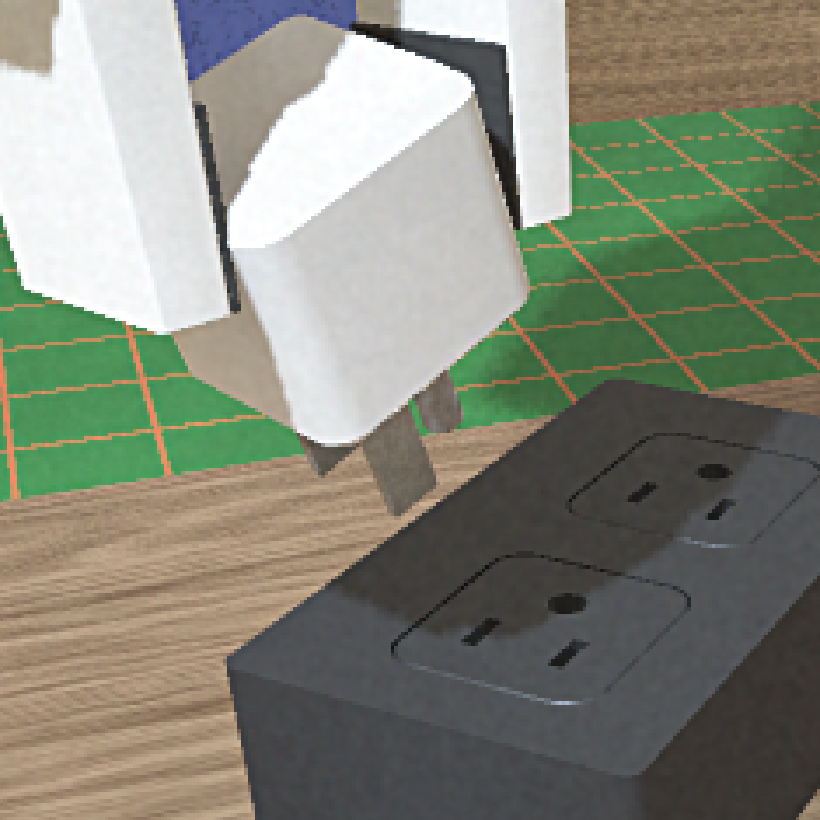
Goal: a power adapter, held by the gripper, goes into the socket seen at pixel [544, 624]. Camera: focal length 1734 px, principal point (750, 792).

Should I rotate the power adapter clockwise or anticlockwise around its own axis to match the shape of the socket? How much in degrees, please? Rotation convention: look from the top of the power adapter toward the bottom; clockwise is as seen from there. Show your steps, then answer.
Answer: Across its bottom, its midline runs from (356, 496) to (459, 410)
Matched to the socket, that would run from (372, 502) to (443, 405)
So it's rolled about 16° clockwise
Answer: 16 deg anticlockwise
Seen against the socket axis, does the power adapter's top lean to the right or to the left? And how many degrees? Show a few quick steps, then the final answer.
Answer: Bottom at (408, 452)
30 mm back along its center line: (320, 226)
If it were straight, that would be at (378, 182)
The difference has a component of 58.6 px to the left
At about 10.08 px/mm, that's 58.6 / 10.08 = 5.8 mm
Its top leans asin(5.8 / 30) = 11° that way, so its bottom points to the right
Answer: 11 deg left
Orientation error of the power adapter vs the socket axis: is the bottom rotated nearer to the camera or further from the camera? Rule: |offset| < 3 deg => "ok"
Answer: further
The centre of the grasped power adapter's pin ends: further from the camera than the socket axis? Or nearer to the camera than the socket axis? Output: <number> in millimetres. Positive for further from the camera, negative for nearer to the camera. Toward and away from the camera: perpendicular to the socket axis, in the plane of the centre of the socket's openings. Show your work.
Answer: Bottom at (408, 452), socket at (544, 624)
Gap along the axis ≈ 29.3 mm
Pushed straight in, it lands at (433, 674)
Its miss has a component of 41.6 px nearer to the camera
Scale that way ≈ 4.05 px/mm
Offset = 41.6 / 4.05 = 10.3 mm
Answer: -10.3
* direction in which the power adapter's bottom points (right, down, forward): [0.14, 0.59, 0.79]
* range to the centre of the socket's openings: 22.6 cm
